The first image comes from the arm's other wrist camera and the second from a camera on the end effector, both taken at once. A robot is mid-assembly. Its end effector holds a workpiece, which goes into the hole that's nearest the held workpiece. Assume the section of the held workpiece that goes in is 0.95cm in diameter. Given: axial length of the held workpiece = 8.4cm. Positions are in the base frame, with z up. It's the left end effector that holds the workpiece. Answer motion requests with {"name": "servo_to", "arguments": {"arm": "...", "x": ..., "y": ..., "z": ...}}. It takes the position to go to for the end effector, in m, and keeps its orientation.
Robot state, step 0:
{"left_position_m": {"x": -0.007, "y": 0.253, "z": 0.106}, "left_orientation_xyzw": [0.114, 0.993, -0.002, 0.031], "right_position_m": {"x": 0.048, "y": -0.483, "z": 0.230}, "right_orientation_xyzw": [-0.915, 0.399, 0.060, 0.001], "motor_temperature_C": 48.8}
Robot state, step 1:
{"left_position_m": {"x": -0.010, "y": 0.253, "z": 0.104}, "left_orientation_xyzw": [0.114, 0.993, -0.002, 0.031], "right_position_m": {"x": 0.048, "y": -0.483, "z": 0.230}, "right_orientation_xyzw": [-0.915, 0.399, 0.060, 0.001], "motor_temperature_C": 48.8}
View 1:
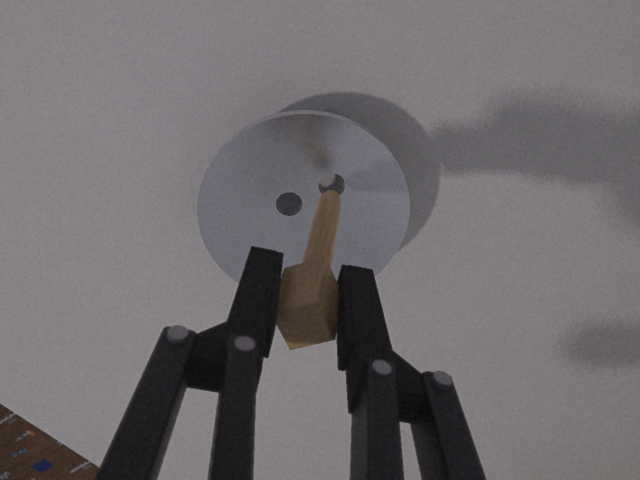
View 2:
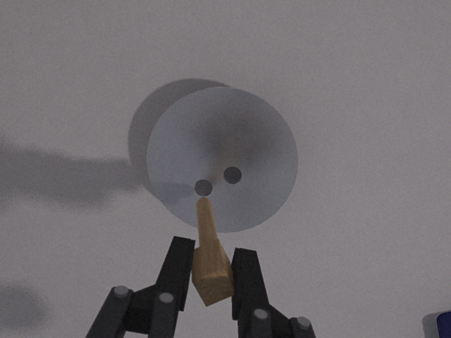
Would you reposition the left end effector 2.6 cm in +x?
{"name": "servo_to", "arguments": {"arm": "left", "x": 0.016, "y": 0.253, "z": 0.104}}
